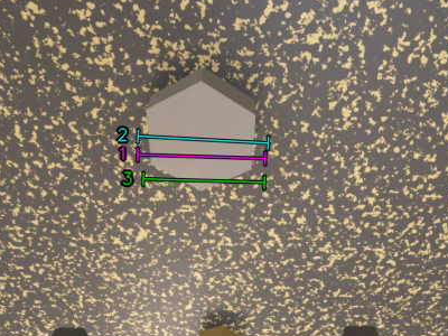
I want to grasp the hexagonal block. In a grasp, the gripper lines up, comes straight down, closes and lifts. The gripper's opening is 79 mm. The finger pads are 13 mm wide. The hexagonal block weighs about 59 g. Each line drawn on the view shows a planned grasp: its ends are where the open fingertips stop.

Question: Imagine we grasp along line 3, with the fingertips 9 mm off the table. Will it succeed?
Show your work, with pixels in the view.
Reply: Open fingertips: (143, 178) and (264, 182)
Way in: clear.
The fingers overlap it by 11 mm from their tips.
They only catch its edge, so the first finger pushes it aside.
Answer: No
